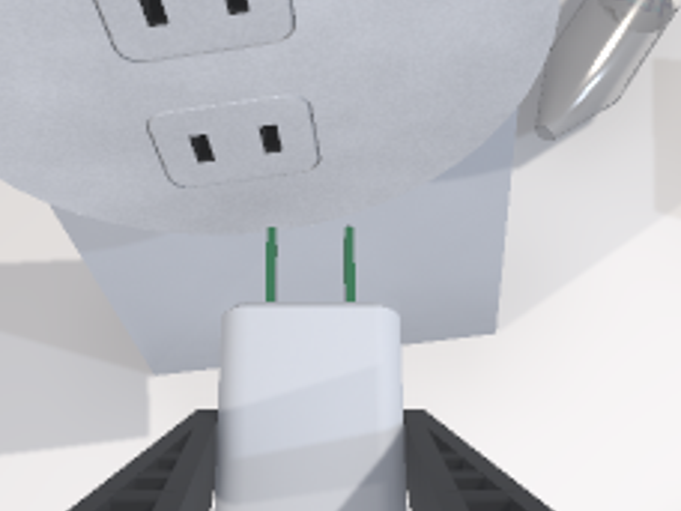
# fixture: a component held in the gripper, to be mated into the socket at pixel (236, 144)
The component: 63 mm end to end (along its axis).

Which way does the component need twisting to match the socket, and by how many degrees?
Counterclockwise, 7°
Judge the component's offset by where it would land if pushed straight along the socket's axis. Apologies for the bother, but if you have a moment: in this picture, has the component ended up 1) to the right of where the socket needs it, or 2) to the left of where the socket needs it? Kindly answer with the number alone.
1
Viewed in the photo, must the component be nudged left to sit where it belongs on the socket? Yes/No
Yes
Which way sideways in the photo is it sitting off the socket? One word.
right
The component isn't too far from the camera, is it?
No, it isn't.
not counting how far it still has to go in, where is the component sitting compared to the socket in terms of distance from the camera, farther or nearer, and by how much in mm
nearer, 9.3 mm
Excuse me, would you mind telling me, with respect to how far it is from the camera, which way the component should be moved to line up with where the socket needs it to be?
Farther from the camera
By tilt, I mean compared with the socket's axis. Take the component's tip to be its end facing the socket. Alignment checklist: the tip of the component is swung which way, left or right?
right
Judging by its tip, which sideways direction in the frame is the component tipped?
Right
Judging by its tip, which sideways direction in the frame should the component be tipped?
Left
